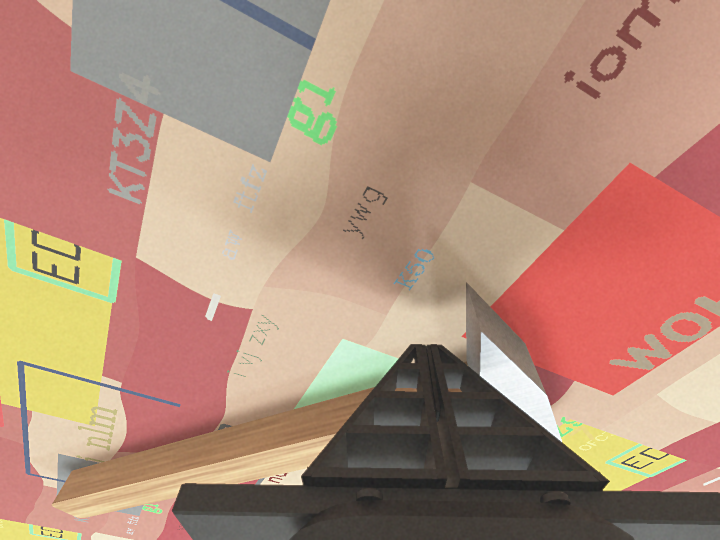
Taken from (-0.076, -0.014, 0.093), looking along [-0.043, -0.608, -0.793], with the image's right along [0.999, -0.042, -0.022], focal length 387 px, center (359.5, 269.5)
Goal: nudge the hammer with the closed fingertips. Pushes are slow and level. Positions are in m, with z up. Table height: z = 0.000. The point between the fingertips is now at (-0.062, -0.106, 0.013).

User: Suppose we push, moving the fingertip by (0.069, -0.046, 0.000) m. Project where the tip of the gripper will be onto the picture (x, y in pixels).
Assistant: (605, 430)

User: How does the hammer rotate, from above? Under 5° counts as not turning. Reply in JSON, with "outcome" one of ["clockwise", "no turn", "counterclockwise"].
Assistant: {"outcome": "clockwise"}
